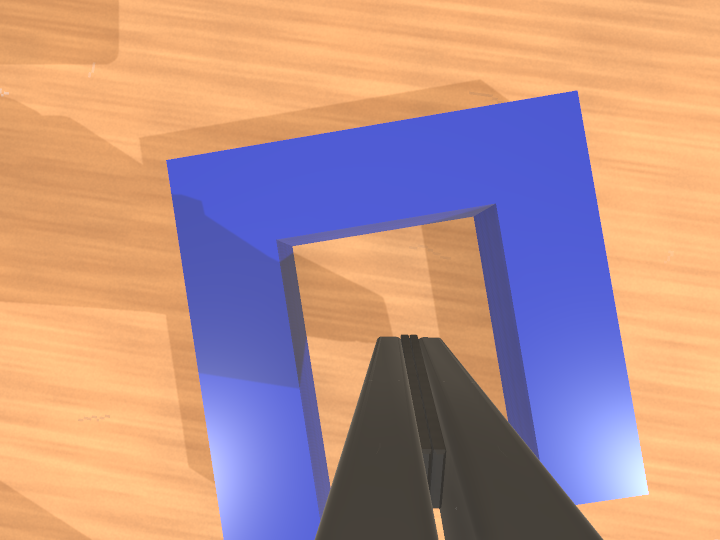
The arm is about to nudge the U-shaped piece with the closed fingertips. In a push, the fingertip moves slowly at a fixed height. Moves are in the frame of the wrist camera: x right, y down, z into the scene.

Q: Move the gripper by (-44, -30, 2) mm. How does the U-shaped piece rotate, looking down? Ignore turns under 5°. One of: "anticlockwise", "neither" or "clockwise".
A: clockwise

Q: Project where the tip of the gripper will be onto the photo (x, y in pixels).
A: (232, 236)

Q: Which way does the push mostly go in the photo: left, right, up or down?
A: left

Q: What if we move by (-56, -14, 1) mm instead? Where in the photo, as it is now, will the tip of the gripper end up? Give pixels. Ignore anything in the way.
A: (186, 298)

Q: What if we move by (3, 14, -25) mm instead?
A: (440, 458)
